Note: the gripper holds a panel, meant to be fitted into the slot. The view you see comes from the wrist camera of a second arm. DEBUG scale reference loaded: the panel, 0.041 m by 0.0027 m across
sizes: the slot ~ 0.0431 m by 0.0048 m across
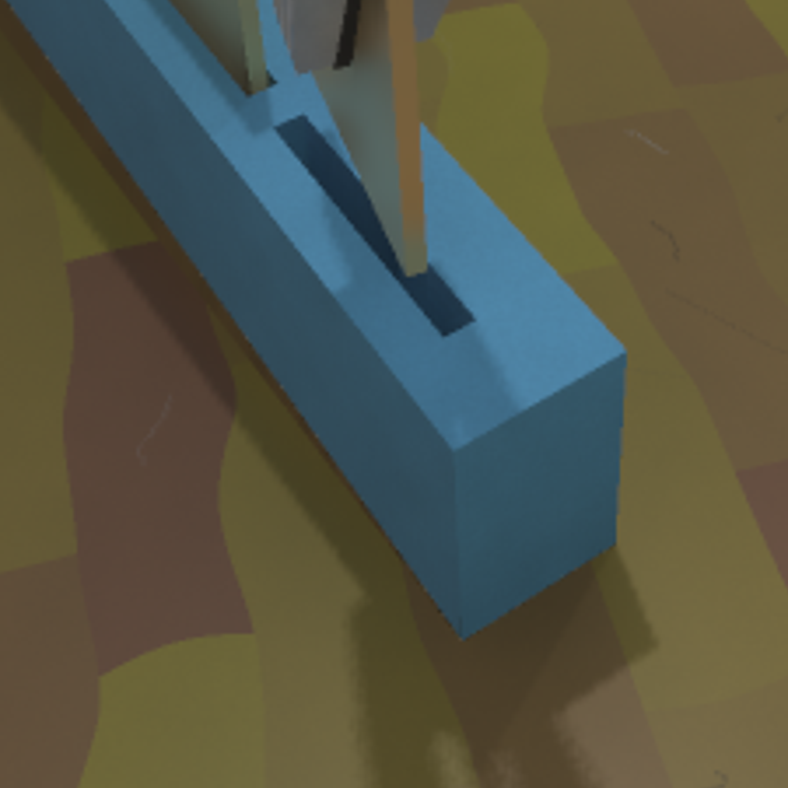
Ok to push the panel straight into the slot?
No. Twist the panel 12° counterclockwise, as seen from its back end. Then slide it straight in.
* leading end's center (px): (361, 157)
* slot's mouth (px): (369, 218)
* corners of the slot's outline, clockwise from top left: (272, 127), (303, 113), (476, 320), (443, 338)
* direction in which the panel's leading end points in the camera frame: [0.00, 0.75, 0.66]
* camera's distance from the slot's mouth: 23.5 cm
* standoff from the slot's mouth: 11 mm
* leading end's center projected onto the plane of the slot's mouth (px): (366, 215)
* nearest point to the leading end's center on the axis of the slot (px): (364, 160)
